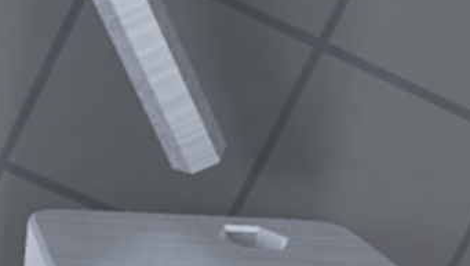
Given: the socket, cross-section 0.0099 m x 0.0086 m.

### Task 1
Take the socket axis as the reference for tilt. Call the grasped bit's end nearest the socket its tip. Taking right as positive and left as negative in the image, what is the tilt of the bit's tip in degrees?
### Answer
26°
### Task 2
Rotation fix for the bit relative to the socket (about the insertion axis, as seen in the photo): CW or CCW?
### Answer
CCW
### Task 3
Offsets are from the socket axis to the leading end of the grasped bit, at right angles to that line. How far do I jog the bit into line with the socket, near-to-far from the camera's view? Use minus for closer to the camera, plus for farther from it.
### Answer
-10.6 mm
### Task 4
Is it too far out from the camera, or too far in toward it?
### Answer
Too far out from the camera, 10.6 mm.
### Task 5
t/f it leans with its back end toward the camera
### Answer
true
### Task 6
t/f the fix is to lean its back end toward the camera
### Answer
false
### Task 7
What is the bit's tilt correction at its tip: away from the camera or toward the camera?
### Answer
The tip needs 19° toward the camera.
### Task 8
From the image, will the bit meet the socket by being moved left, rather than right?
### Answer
No
